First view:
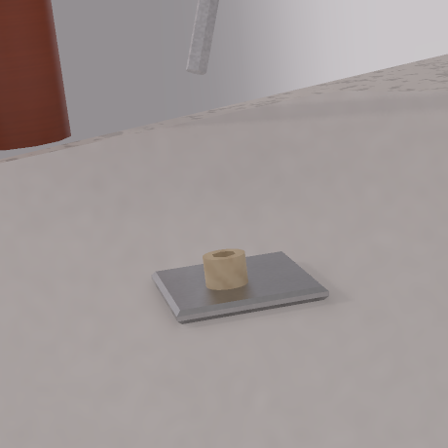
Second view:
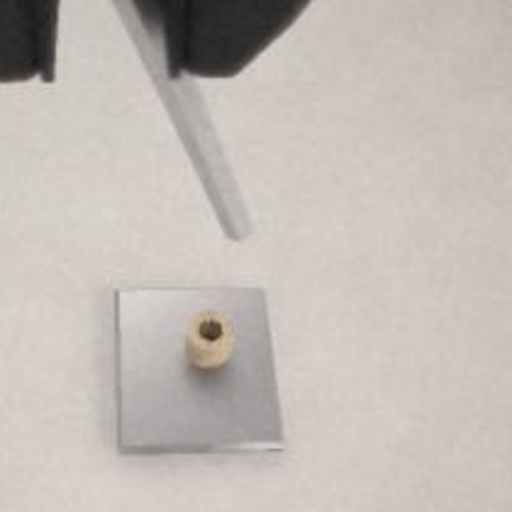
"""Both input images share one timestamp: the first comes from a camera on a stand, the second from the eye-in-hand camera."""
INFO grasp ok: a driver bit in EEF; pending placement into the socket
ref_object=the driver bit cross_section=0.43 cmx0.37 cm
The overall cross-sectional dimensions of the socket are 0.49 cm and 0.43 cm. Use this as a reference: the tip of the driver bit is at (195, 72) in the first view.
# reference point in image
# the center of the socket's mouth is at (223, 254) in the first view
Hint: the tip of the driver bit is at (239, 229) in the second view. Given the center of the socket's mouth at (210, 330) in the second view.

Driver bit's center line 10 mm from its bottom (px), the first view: (204, 21)
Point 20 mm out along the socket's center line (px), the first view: (211, 153)
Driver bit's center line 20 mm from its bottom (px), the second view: (205, 149)
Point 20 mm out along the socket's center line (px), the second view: (222, 263)
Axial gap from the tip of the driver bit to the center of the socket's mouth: 35 mm
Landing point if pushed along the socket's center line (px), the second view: (213, 356)
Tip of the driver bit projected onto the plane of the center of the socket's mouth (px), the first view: (217, 248)
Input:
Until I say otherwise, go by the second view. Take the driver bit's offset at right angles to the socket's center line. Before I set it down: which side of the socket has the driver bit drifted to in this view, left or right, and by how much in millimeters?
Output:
Right, 1 millimeter
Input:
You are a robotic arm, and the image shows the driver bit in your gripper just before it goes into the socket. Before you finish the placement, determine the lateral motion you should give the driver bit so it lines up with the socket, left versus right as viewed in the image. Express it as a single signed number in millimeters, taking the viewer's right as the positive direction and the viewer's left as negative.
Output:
-1 mm
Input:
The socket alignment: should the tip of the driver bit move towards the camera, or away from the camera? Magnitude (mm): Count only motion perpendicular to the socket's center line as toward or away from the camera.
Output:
5 mm away
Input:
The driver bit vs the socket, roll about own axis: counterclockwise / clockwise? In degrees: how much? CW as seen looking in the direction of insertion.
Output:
Can't tell exactly from this view: somewhere between 24° clockwise and 5° counterclockwise. I'd look again from closer, or from another side.
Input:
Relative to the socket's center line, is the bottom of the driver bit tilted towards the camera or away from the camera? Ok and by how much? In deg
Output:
15° away
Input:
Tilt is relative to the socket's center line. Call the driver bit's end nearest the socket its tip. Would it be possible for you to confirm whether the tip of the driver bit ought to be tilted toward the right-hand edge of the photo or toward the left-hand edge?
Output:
It ought to be tilted toward the left-hand edge.
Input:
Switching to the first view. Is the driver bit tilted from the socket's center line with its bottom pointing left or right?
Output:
Left
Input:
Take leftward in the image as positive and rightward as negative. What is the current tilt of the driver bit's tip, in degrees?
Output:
17°
